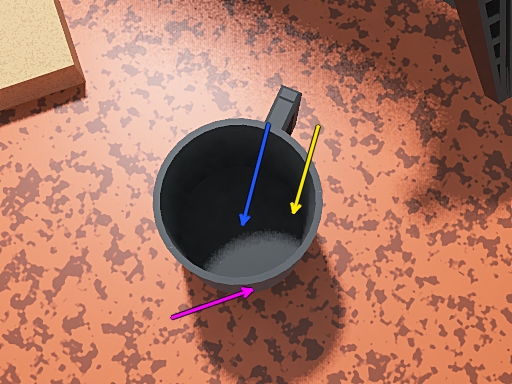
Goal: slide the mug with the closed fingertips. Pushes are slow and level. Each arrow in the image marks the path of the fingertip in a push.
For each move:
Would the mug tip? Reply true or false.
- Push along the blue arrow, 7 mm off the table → false
